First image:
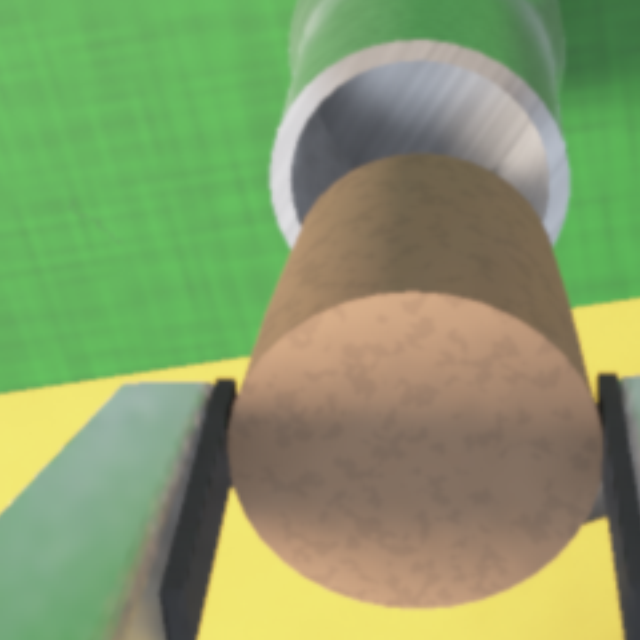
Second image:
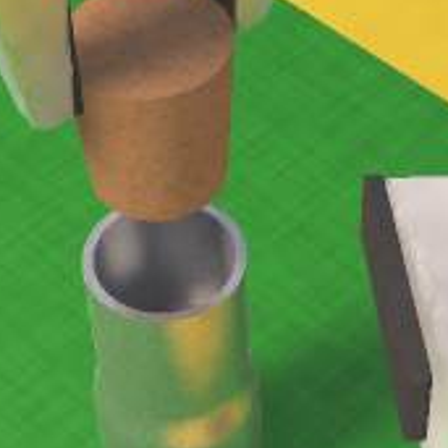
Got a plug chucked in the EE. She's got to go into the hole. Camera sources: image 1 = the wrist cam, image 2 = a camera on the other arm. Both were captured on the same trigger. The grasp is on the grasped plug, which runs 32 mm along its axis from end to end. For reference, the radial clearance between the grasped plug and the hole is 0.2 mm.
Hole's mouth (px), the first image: [420, 186]
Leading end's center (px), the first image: [424, 277]
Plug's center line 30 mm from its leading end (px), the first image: [417, 445]
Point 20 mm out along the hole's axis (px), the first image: [416, 267]
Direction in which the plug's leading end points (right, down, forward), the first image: [-0.03, -0.53, 0.85]
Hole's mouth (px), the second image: [164, 256]
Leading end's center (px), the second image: [158, 169]
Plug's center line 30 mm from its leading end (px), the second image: [148, 47]
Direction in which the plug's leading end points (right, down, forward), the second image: [0.03, 0.64, 0.76]
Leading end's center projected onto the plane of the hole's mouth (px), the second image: [166, 252]
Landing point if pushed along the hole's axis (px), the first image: [428, 180]

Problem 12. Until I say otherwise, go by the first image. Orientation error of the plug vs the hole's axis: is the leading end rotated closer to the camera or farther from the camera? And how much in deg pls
0°

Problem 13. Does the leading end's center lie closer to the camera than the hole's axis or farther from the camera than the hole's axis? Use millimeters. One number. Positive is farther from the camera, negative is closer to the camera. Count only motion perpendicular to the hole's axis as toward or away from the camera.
-1

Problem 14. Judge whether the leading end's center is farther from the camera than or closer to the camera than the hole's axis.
Closer

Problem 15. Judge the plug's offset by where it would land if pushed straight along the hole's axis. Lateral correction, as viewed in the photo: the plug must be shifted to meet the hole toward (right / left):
Left
